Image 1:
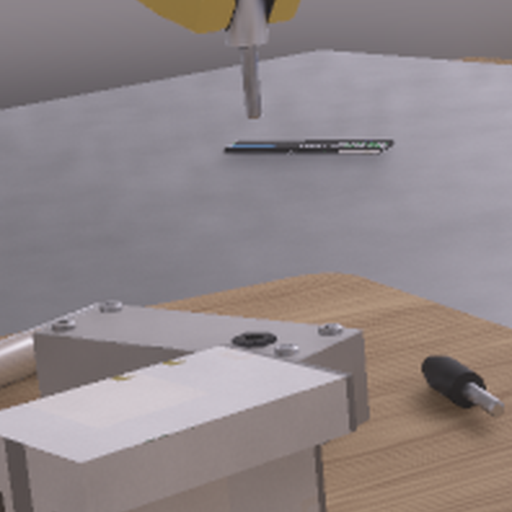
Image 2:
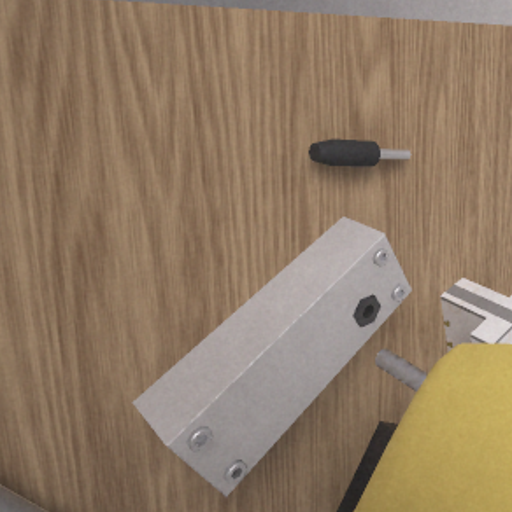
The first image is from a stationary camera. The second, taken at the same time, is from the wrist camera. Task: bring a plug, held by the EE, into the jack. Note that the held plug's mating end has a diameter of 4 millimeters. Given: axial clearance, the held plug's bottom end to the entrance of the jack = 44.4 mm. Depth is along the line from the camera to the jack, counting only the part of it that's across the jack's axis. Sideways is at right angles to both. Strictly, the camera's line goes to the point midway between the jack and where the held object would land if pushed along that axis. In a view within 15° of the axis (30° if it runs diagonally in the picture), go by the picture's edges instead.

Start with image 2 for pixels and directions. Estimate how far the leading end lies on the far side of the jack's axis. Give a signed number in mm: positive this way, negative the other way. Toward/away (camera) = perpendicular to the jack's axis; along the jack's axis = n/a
-38.8

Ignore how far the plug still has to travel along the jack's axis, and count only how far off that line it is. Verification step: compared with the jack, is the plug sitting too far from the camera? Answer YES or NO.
NO

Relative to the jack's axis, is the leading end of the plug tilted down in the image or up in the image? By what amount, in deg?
0°

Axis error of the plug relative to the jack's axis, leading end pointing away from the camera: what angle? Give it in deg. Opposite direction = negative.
0
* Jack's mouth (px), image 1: (254, 337)
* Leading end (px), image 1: (254, 118)
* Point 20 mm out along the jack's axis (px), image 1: (246, 253)
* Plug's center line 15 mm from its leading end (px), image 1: (248, 56)
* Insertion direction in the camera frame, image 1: [0.07, 0.94, 0.32]
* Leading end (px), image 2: (380, 356)
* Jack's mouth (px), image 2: (368, 311)
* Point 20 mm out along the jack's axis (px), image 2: (411, 335)
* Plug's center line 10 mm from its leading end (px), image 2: (412, 376)
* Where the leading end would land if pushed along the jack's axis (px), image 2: (270, 286)
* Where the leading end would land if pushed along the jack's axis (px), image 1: (270, 295)
